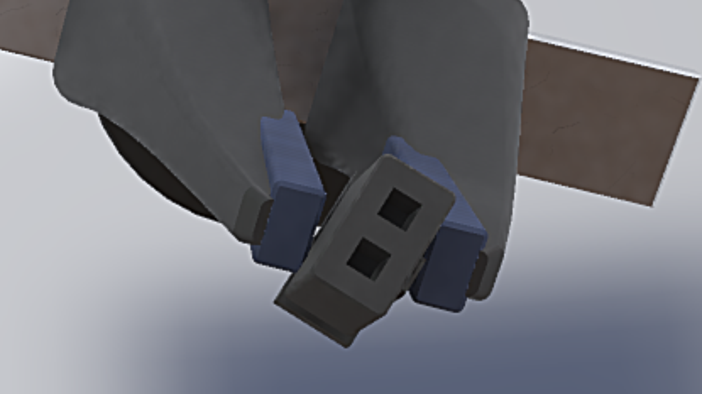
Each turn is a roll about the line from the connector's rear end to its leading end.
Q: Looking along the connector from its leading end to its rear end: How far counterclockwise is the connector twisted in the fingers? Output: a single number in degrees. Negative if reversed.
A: -19
